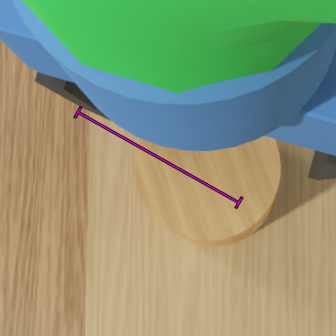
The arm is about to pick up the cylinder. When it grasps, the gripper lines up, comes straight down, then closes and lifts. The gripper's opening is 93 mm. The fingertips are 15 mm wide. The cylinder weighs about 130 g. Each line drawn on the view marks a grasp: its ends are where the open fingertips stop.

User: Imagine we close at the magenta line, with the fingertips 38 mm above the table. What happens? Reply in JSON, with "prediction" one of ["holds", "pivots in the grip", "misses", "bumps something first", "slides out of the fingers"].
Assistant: {"prediction": "bumps something first"}
